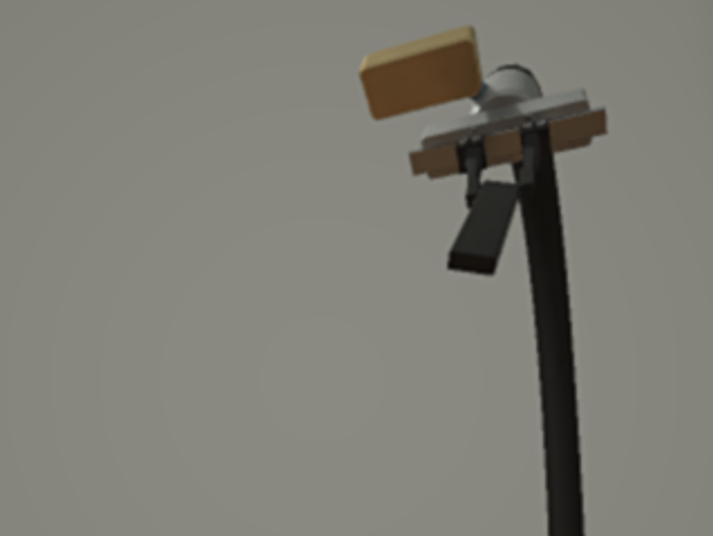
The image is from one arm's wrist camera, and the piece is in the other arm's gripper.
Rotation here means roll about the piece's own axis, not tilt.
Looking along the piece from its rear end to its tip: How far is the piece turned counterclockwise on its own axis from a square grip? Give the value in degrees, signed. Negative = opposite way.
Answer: 17.1

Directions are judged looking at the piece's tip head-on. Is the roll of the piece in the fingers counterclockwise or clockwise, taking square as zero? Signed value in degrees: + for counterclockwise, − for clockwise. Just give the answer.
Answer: -17.1

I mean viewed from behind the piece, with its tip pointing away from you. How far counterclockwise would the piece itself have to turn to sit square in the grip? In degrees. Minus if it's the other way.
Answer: -17.1

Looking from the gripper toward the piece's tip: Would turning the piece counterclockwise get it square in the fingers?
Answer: no
